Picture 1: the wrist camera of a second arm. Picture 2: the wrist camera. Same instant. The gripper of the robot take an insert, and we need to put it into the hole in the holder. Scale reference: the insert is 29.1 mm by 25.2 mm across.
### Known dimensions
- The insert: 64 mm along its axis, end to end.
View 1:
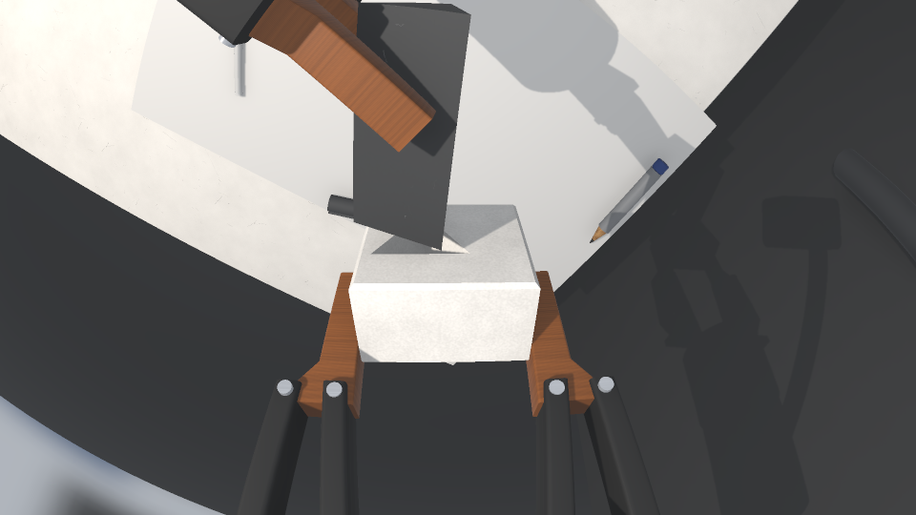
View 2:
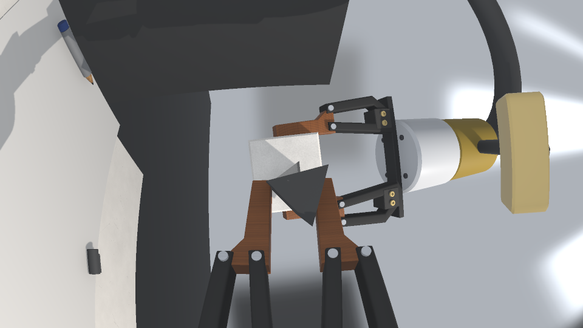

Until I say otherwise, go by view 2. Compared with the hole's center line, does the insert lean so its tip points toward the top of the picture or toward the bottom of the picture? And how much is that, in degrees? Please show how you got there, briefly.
Tip at [289, 190]
50 mm back along its center line: [298, 190]
If it were straight, that would be at [294, 201]
The difference has a component of 11.0 px toward the top of the picture
At about 2.0 px/mm, that's 11.0 / 2.0 = 5.5 mm
Its back end leans asin(5.5 / 50) = 6° that way, so its tip points toward the bottom of the picture
Answer: Down, 6°
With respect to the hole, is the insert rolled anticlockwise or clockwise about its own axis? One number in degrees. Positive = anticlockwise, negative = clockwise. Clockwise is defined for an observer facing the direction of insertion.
-22
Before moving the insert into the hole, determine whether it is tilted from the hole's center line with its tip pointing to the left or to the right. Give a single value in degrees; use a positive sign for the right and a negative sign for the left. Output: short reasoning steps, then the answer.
Tip at [289, 190]
50 mm back along its center line: [298, 190]
If it were straight, that would be at [294, 201]
The difference has a component of 4.5 px to the right
At about 2.01 px/mm, that's 4.5 / 2.01 = 2.2 mm
Its back end leans asin(2.2 / 50) = 3° that way, so its tip points to the left
Answer: -3
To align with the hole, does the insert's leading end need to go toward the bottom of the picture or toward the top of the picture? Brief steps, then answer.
Tip at [289, 190], hole at [289, 183]
Gap along the axis ≈ 5.8 mm
Pushed straight in, it lands at [289, 189]
Its miss has a component of 5.4 px toward the bottom of the picture
Scale that way ≈ 1.43 px/mm
Offset = 5.4 / 1.43 = 3.8 mm
Answer: Up
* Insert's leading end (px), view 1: [408, 222]
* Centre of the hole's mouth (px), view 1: [421, 238]
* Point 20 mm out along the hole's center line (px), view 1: [419, 180]
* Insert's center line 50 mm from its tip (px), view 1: [421, 59]
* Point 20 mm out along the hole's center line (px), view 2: [290, 186]
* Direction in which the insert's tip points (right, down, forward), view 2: [-0.10, 0.09, 0.99]
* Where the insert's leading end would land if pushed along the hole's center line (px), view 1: [409, 238]
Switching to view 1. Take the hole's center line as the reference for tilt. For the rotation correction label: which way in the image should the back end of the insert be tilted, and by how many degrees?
Left, 6°
